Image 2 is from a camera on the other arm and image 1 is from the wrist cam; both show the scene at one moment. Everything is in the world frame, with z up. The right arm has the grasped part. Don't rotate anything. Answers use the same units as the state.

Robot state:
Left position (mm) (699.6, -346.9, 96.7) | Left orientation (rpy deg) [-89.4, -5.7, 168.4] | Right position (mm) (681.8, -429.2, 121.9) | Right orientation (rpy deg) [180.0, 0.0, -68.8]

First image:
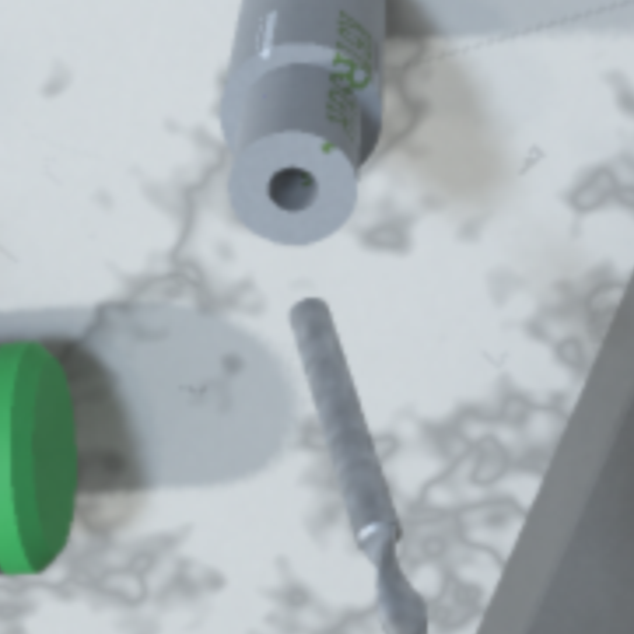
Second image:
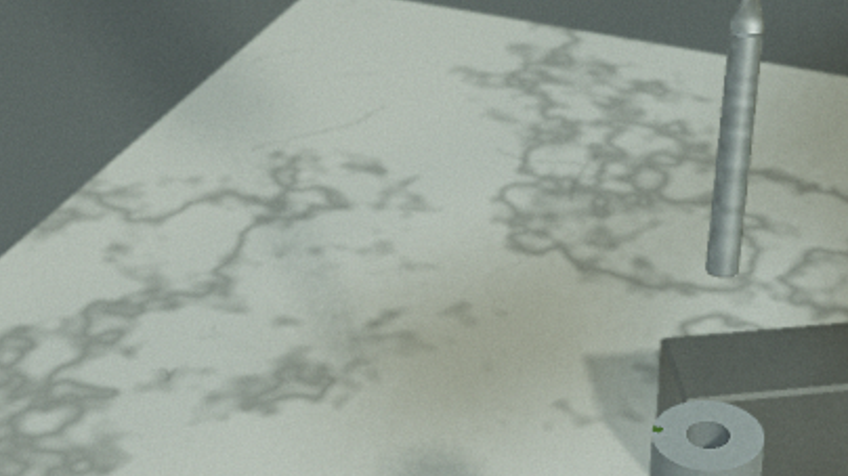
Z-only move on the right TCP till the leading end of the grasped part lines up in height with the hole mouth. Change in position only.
(0.0, 0.0, -17.4)

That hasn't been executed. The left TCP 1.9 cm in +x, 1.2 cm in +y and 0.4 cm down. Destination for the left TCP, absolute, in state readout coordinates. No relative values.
(718.6, -334.9, 92.7)

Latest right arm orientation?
[180.0, 0.0, -68.8]
